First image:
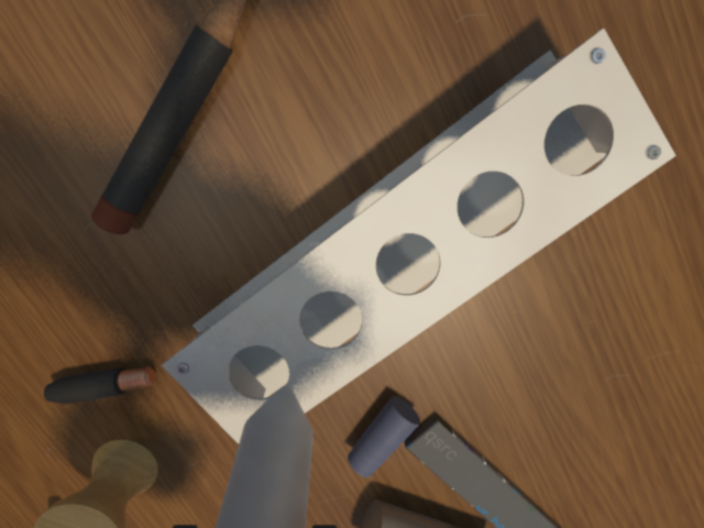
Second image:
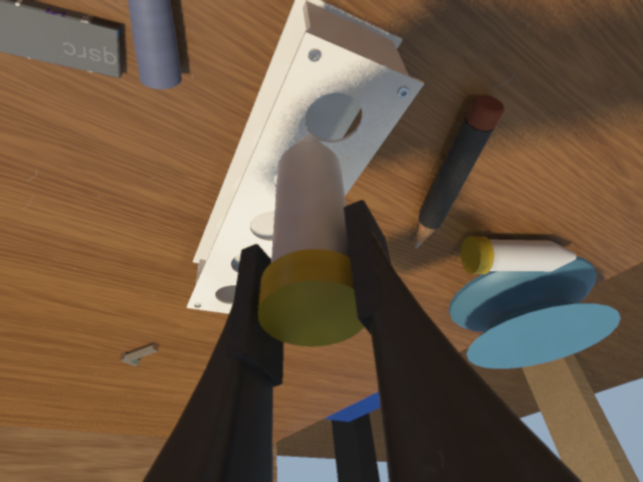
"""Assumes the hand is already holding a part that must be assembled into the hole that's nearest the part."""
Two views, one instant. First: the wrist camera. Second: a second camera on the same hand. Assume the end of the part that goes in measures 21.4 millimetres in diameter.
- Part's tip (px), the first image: (285, 392)
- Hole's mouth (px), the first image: (258, 373)
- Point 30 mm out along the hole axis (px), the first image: (240, 425)
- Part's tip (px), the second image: (308, 141)
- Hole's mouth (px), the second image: (333, 119)
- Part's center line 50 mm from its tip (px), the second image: (311, 233)
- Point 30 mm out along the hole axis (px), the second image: (344, 171)
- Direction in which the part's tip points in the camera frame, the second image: [-0.03, -0.68, 0.73]
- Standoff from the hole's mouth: 9 mm
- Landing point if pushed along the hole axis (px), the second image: (306, 126)
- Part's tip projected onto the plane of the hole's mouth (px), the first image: (288, 378)
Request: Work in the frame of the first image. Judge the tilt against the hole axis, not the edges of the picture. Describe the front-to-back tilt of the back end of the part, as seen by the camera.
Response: Leaning away from the camera
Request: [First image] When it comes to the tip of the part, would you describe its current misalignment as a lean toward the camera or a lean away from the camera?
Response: Toward
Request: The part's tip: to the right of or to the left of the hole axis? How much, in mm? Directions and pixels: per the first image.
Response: Right, 11 mm
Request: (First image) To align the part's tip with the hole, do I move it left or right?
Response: Left
